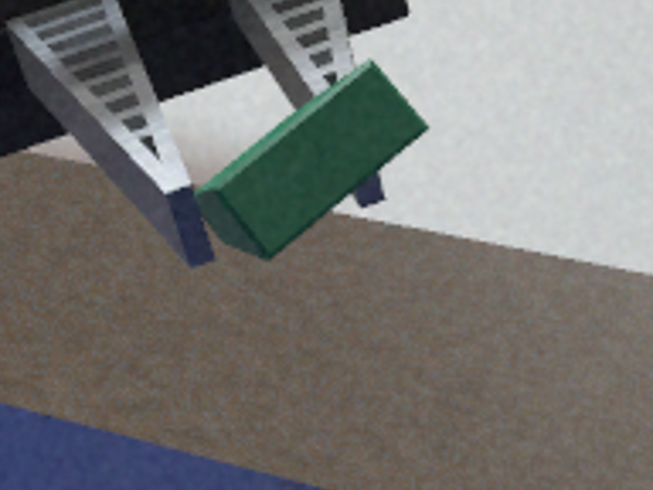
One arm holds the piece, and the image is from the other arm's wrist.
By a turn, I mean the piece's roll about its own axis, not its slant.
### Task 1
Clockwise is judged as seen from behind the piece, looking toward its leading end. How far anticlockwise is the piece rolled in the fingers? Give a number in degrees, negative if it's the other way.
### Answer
-19
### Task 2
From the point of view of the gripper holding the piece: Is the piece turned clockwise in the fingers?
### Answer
Yes
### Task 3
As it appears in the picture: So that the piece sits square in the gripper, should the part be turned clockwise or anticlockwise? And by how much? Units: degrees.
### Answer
19 degrees clockwise
